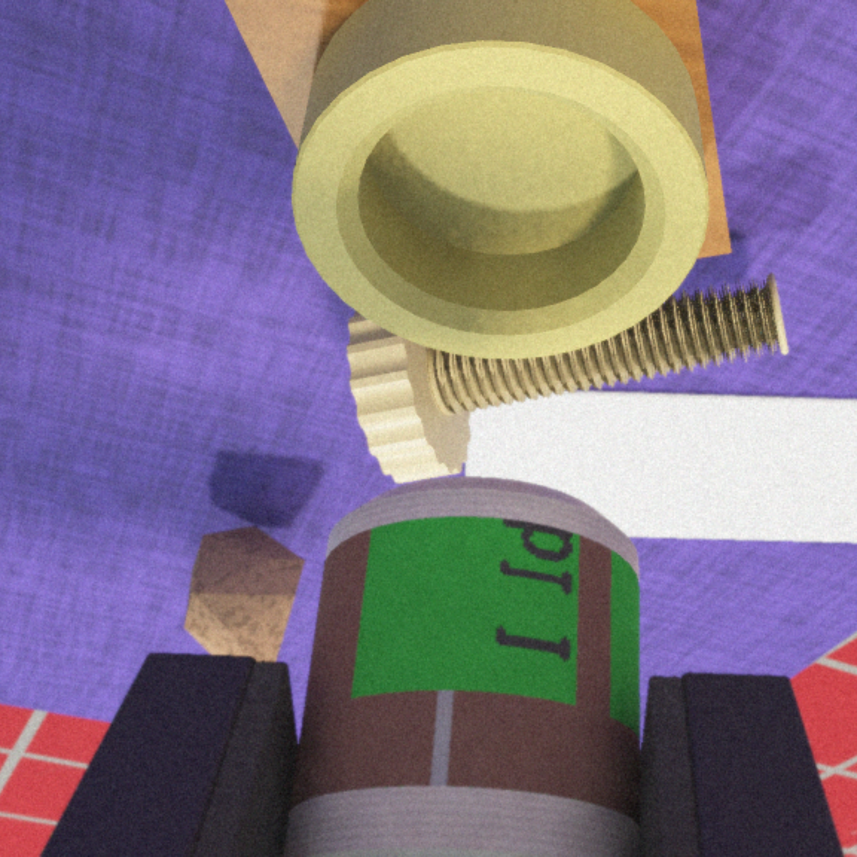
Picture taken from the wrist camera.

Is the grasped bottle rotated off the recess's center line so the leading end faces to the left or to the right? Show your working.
Leading end at (485, 535)
20 mm back along its center line: (467, 795)
If it were straight, that would be at (476, 783)
The difference has a component of 8.2 px to the left
At about 14.52 px/mm, that's 8.2 / 14.52 = 0.6 mm
Its tail end leans asin(0.6 / 20) = 2° that way, so its leading end points to the right
Answer: Right

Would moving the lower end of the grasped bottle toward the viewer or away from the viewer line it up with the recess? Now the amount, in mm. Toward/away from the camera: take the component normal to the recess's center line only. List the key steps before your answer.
Leading end at (485, 535), recess at (501, 224)
Gap along the axis ≈ 42.0 mm
Pushed straight in, it lands at (498, 184)
Its miss has a component of 39.5 px toward the viewer
Scale that way ≈ 7.44 px/mm
Offset = 39.5 / 7.44 = 5.3 mm
Answer: Away, 5.3 mm

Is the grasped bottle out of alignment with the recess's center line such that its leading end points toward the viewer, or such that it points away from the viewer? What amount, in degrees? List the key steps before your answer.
Leading end at (485, 535)
20 mm back along its center line: (467, 795)
If it were straight, that would be at (476, 783)
The difference has a component of 15.2 px away from the viewer
At about 5.4 px/mm, that's 15.2 / 5.4 = 2.8 mm
Its tail end leans asin(2.8 / 20) = 8° that way, so its leading end points toward the viewer
Answer: Toward, 8 degrees

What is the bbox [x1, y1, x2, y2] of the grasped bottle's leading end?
[357, 476, 612, 584]

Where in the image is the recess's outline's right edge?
(645, 230)

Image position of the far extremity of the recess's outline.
(498, 323)

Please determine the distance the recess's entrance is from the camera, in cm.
12.4 cm

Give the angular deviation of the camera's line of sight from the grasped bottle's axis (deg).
65 degrees

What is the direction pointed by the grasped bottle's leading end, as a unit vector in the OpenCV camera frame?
[0.03, -0.86, 0.51]

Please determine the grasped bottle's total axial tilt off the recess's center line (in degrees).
8 degrees
